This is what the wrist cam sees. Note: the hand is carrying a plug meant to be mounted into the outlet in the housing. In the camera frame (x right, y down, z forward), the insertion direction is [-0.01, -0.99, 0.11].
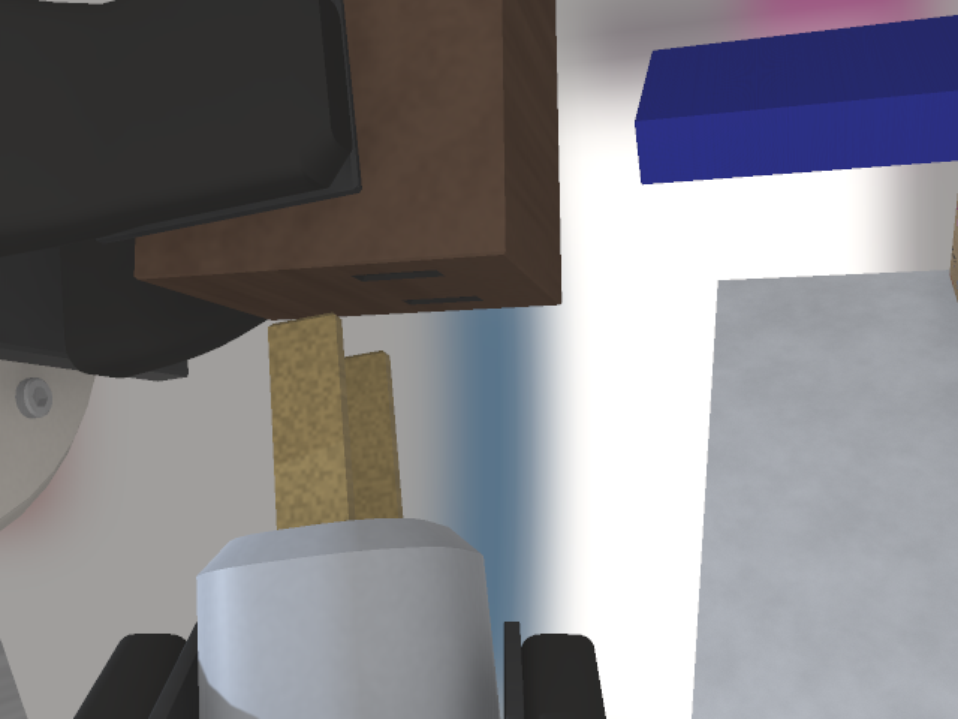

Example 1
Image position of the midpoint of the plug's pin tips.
[332, 338]
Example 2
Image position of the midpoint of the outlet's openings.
[421, 289]
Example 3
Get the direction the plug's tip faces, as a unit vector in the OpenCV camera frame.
[-0.10, -0.95, 0.28]
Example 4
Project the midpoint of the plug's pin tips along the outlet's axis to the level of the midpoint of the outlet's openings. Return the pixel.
[332, 296]
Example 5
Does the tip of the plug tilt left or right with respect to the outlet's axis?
left
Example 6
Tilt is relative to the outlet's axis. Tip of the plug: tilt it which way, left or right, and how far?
4° to the right
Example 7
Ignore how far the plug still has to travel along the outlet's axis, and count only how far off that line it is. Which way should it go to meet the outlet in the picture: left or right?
Right
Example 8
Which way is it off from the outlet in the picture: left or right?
Left
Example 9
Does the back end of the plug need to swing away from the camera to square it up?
Yes
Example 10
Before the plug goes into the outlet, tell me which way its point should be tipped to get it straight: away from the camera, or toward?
Toward
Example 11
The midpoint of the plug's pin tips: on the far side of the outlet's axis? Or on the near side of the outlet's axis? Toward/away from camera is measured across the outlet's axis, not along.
far side
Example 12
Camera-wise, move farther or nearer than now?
Nearer
